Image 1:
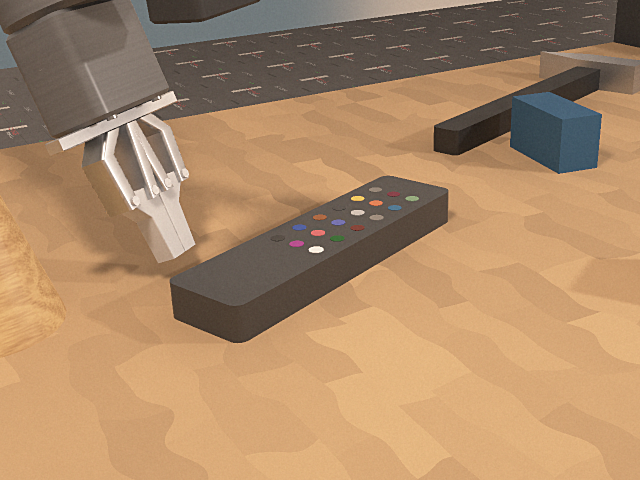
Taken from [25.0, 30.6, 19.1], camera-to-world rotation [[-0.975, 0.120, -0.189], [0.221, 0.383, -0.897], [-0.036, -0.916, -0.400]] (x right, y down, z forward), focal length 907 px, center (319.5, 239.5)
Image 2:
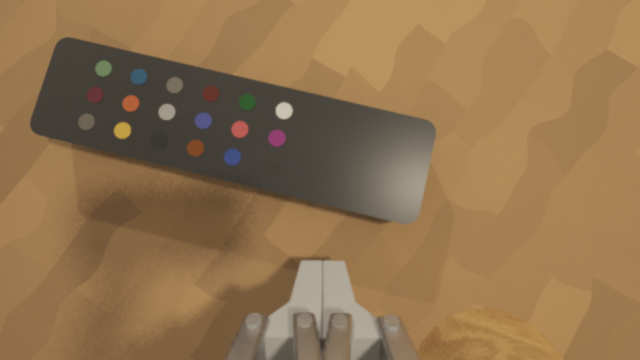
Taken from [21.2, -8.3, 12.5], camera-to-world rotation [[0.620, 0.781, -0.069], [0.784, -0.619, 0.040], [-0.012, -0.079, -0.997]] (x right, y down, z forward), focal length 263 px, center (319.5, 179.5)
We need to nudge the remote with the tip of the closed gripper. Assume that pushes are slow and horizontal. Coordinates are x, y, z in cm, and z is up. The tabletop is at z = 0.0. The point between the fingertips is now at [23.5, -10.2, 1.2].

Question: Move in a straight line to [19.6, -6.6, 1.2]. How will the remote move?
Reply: It slides, and turns counterclockwise by about 15° (seen from above).

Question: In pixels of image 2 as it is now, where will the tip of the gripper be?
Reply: [331, 149]

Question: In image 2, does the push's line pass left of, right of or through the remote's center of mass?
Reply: Right of it
